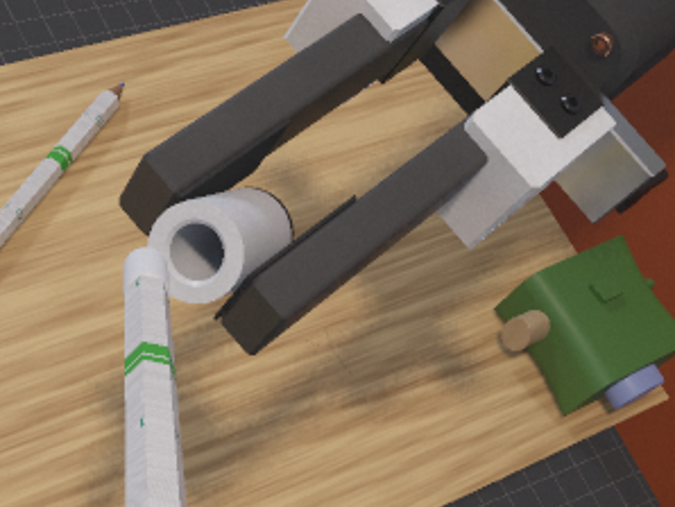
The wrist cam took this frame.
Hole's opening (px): (195, 252)
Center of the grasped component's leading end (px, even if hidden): (145, 266)
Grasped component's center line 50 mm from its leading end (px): (150, 380)
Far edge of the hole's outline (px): (169, 261)
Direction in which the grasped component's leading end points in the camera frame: [-0.03, -0.47, 0.88]
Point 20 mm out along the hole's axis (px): (155, 266)
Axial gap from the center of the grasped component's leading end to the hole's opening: 7 mm
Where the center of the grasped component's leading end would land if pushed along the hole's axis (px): (159, 261)
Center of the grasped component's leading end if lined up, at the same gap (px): (181, 257)
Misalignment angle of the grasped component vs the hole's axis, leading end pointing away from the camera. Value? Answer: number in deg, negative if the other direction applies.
18
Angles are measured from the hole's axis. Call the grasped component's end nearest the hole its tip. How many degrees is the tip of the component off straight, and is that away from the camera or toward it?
18°, away from the camera
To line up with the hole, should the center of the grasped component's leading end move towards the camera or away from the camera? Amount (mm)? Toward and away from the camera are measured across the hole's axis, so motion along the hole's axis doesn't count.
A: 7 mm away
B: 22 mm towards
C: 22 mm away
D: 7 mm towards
D
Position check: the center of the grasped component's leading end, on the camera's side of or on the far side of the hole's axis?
Far side
